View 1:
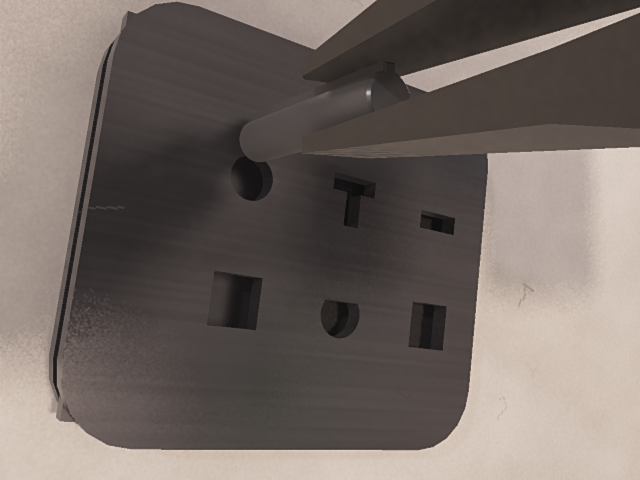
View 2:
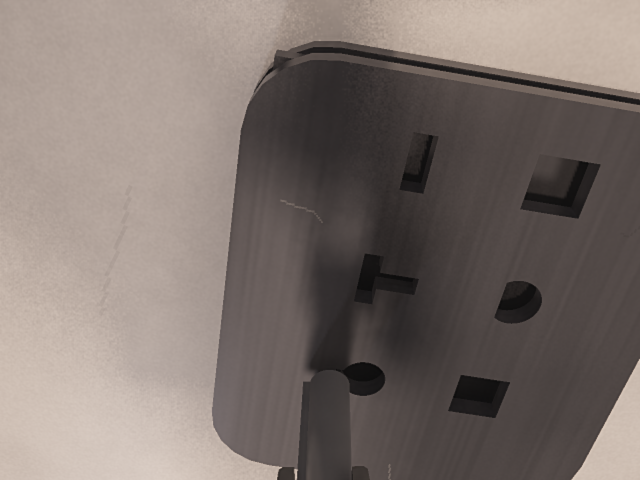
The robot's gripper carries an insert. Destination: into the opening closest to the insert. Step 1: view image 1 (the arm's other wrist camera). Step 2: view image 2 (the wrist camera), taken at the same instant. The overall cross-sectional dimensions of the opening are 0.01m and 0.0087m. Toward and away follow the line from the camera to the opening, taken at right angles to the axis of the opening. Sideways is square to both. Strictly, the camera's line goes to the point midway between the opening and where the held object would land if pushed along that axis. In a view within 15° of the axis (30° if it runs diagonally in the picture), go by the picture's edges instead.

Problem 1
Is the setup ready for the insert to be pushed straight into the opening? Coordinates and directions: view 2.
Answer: Not yet. Turn the insert 10 degrees clockwise, as seen from its tail end. Shift the insert 0.65 cm right. Then push it straight in.
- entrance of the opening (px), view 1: (252, 177)
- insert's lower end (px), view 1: (257, 141)
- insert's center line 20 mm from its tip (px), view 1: (316, 122)
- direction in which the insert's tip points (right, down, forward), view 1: [-0.55, 0.03, 0.84]
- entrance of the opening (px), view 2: (362, 379)
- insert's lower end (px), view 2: (329, 384)
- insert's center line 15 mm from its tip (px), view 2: (328, 443)
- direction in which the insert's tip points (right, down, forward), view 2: [0.02, -0.48, 0.88]
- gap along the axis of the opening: 0.19 cm
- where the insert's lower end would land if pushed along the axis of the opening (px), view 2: (329, 377)
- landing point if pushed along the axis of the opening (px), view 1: (252, 143)
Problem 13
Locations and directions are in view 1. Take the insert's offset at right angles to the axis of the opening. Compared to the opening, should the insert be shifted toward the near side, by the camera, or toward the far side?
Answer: Toward the near side, 2.6 mm.
